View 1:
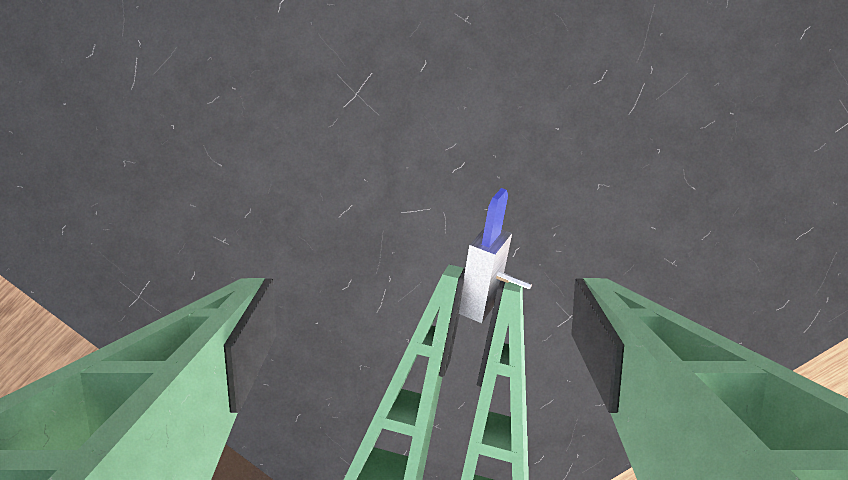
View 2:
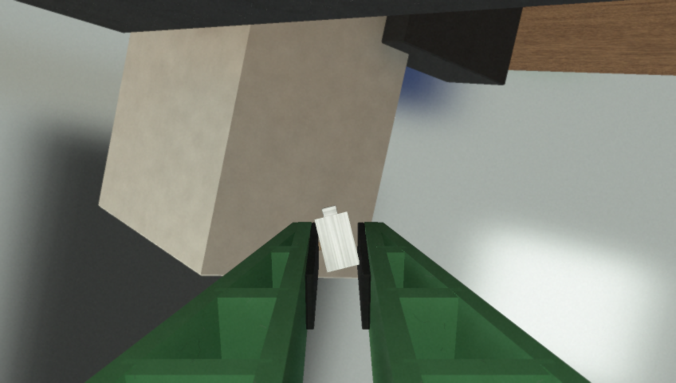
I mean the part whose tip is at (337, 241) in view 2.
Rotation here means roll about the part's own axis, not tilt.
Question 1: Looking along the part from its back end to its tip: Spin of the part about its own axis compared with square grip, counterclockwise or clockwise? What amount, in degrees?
Counterclockwise, 14°
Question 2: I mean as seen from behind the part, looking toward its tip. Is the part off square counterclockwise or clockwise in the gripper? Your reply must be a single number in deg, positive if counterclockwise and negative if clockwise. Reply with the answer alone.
14
